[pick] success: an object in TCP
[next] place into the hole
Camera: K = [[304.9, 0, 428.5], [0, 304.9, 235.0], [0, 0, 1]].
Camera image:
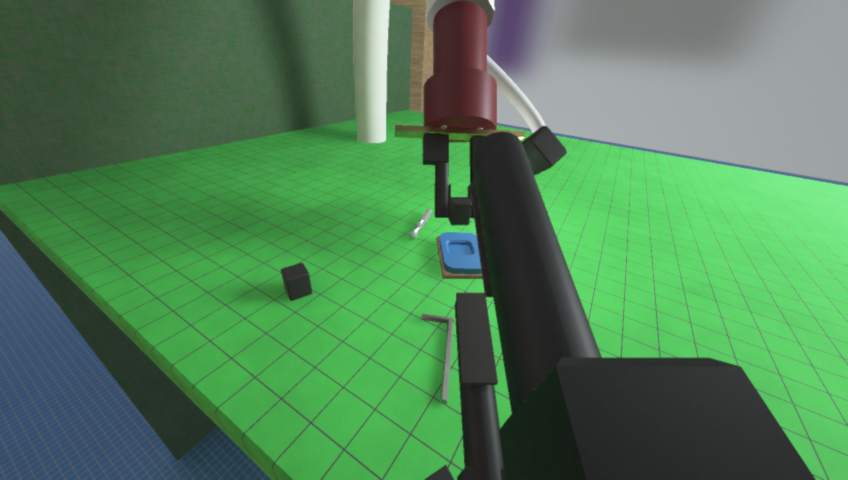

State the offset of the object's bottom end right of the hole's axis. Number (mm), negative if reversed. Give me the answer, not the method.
-5

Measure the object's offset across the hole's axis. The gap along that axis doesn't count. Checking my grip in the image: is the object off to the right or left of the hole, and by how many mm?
Left, 5 mm

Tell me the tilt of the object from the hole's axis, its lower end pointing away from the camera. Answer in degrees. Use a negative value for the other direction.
-3

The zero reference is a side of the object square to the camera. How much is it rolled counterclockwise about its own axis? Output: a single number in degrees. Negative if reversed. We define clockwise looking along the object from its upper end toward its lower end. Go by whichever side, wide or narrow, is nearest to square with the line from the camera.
13

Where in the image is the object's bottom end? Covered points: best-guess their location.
x=458, y=221

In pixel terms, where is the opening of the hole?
x=460, y=247

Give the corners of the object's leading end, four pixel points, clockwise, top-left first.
x=448, y=218, x=464, y=218, x=468, y=225, x=451, y=225

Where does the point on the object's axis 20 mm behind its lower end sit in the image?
x=460, y=202

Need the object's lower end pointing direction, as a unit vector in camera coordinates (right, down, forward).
[-0.05, 0.88, 0.47]

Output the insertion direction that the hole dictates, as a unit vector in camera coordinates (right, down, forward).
[-0.07, 0.85, 0.52]

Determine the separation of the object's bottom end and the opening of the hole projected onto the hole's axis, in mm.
30 mm

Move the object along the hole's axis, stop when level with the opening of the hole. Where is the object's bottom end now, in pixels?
x=455, y=247

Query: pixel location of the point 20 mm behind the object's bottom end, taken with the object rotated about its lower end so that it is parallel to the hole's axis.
x=460, y=202
